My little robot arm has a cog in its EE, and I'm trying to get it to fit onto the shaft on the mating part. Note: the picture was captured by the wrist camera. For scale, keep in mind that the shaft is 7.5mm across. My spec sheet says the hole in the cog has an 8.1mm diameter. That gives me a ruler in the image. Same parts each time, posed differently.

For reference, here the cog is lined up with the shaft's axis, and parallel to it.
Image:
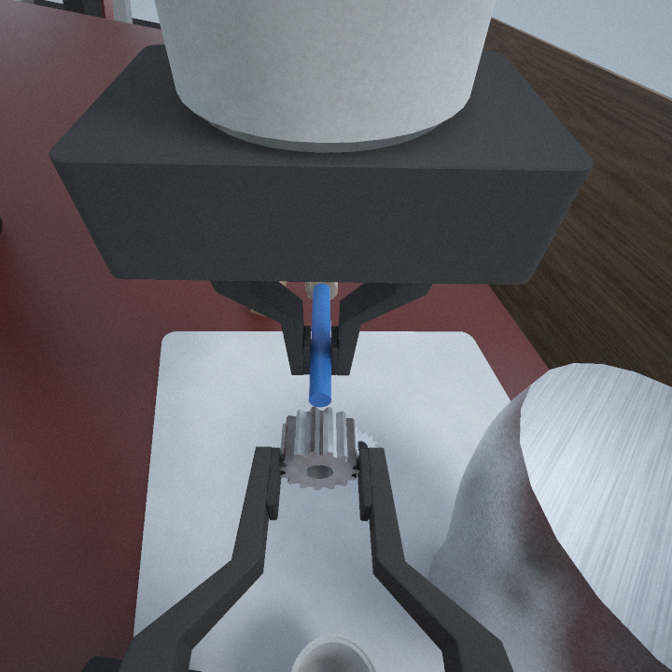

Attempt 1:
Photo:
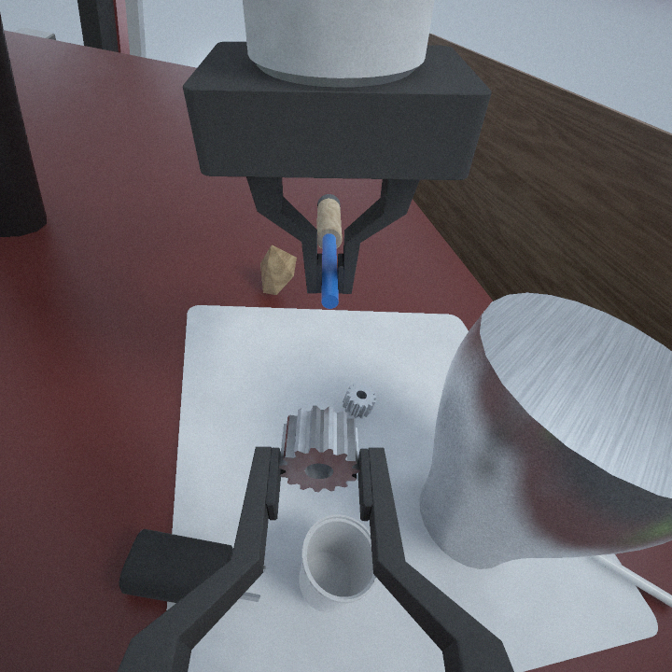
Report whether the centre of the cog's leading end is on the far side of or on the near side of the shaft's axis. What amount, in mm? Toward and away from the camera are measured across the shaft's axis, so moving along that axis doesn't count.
0 mm

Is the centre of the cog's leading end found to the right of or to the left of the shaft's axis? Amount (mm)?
left, 3 mm

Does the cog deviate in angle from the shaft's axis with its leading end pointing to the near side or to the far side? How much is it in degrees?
0°

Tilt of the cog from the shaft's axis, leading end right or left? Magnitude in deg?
right, 1°

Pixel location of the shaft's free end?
[330, 302]

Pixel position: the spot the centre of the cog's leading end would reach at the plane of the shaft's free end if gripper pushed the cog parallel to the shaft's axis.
[322, 301]
